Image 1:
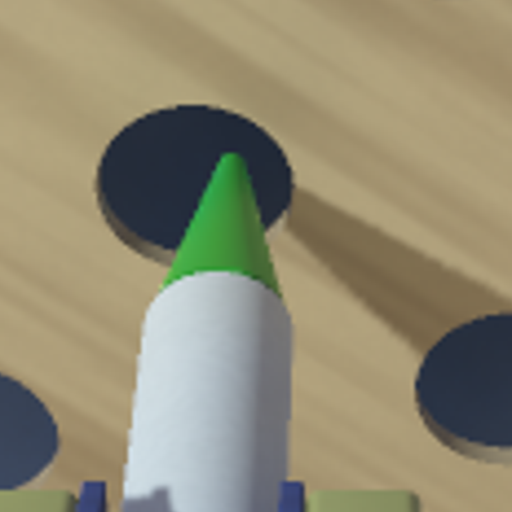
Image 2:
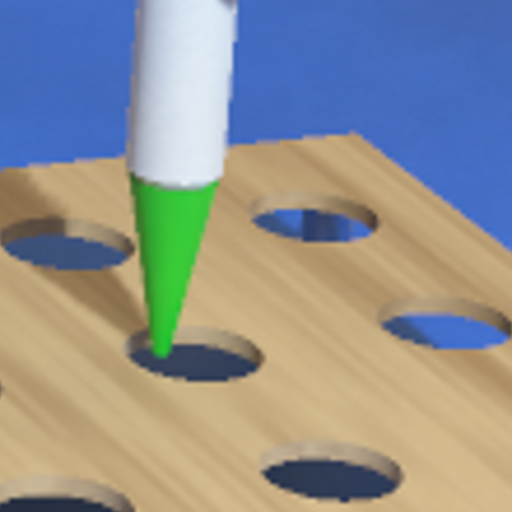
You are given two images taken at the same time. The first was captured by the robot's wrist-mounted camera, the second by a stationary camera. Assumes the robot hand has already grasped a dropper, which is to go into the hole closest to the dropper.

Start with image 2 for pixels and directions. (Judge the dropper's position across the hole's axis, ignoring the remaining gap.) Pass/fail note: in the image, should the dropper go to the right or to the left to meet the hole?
To the right
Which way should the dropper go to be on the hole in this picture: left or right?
right
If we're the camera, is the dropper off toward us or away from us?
toward us
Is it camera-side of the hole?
Yes.
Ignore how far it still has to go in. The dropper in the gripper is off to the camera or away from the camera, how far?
To the camera, 1 mm.
